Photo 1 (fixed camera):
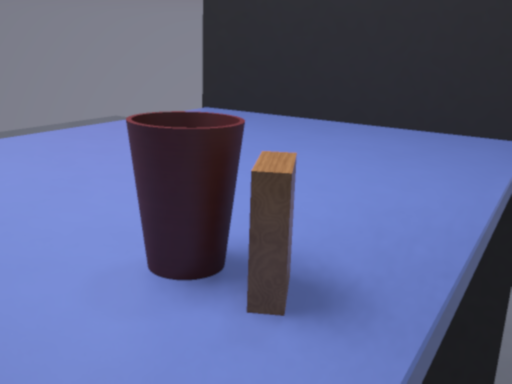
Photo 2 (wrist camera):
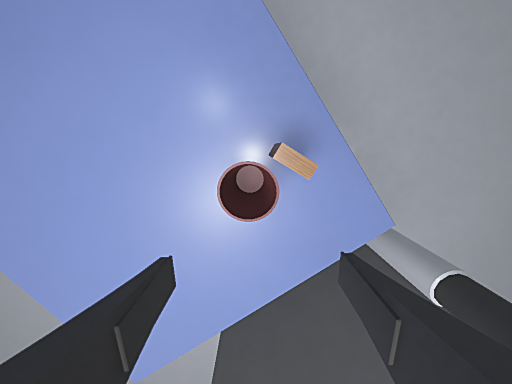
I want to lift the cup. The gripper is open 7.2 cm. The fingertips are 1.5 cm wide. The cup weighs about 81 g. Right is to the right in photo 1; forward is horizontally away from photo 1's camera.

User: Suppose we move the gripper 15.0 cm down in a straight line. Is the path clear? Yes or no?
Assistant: Yes
